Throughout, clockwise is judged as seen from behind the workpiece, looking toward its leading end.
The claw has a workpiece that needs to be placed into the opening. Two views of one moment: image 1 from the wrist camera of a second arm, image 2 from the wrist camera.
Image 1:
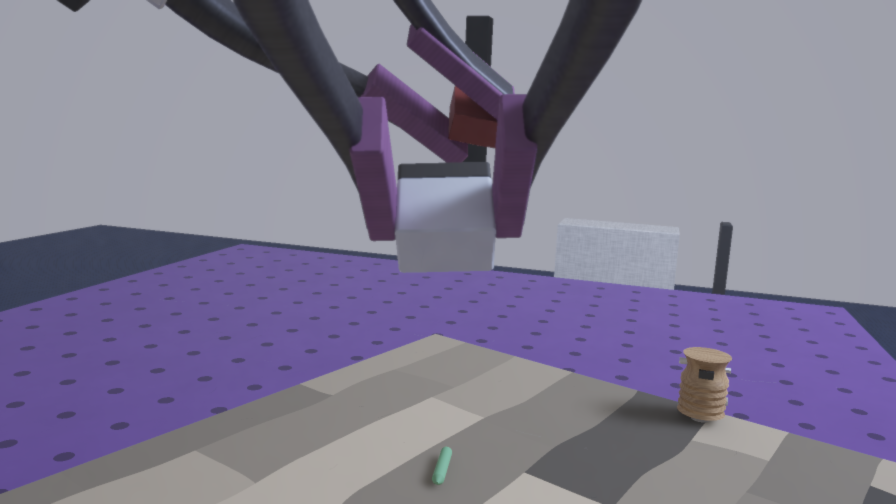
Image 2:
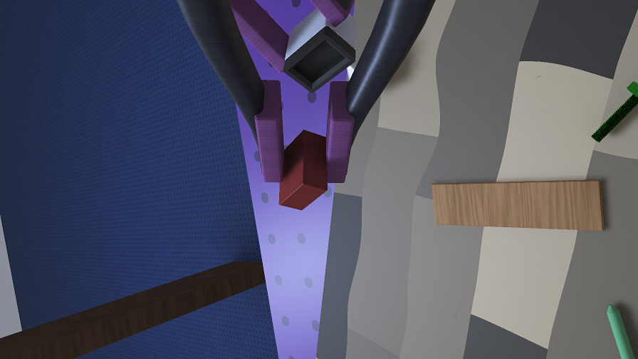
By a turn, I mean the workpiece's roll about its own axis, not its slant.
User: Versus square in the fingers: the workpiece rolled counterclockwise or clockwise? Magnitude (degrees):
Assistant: clockwise, 29 degrees
